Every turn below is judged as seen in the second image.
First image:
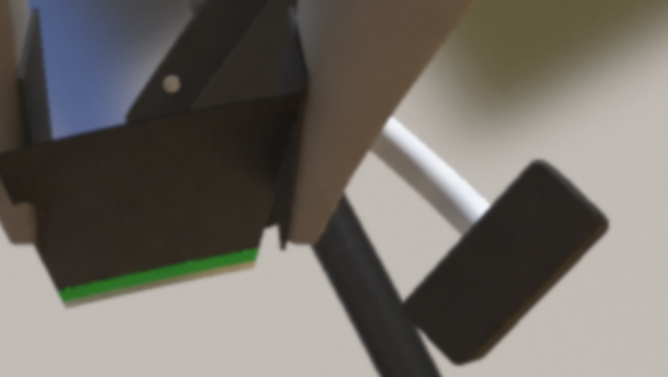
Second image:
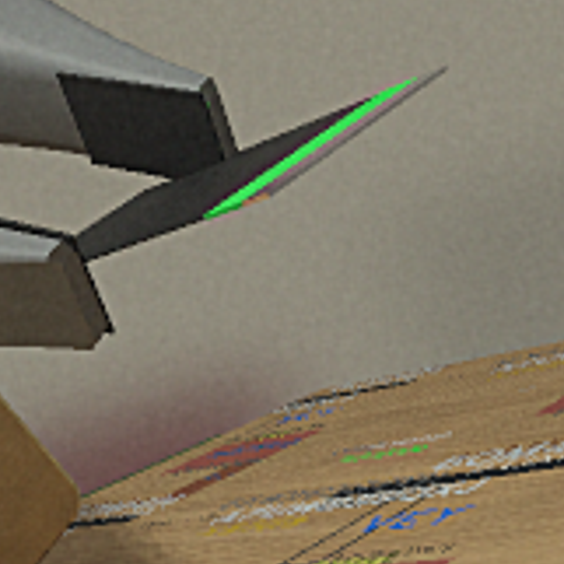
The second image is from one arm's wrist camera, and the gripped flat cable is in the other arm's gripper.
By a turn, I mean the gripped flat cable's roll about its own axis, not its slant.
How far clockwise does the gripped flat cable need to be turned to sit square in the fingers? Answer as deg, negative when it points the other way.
-13

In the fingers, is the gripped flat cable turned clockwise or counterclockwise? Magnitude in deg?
Clockwise, 13°
